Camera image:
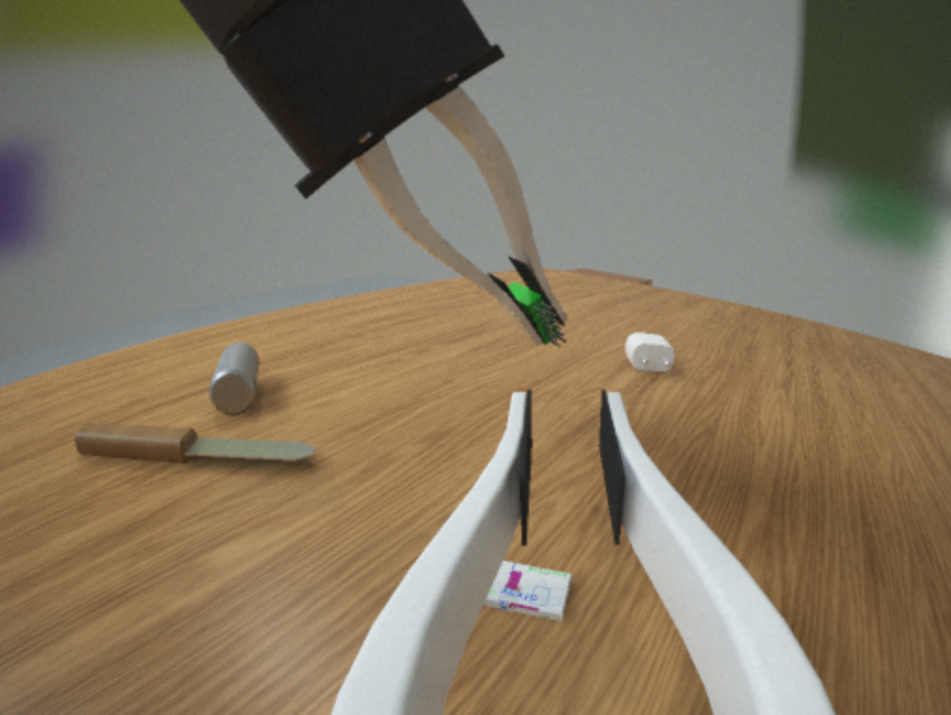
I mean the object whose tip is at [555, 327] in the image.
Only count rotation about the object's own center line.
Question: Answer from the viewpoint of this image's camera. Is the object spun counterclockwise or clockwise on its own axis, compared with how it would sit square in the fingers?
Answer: clockwise
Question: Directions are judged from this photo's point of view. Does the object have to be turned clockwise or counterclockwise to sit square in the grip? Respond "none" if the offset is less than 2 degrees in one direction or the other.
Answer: counterclockwise
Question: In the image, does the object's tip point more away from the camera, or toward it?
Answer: toward
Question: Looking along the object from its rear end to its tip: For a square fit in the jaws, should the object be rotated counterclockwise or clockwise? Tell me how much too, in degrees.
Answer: clockwise, 9 degrees
